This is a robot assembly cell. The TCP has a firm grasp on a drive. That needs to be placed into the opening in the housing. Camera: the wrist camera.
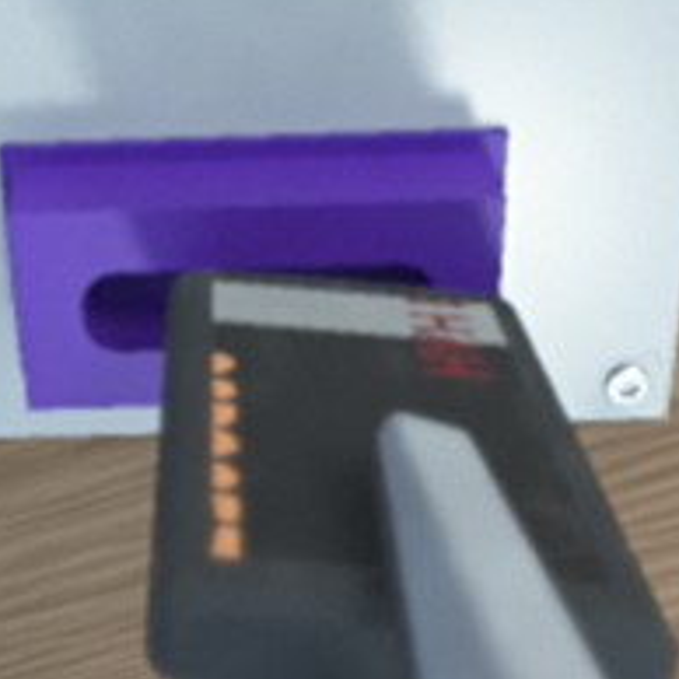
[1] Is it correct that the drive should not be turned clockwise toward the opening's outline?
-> Yes
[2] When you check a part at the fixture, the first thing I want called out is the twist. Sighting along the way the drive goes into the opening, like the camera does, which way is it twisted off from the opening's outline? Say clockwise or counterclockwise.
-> clockwise
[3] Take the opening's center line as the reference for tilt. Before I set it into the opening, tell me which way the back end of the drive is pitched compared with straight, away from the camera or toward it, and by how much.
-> Toward the camera by 6°
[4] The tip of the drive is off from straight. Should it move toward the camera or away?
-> toward
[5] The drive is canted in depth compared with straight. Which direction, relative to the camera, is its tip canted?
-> Away from the camera
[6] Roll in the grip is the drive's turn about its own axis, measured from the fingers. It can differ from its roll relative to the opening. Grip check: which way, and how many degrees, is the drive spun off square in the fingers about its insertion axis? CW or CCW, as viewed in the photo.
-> CCW 14°
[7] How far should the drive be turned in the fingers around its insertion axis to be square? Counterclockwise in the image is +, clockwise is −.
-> -14°
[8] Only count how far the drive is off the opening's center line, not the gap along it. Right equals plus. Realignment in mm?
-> -8 mm
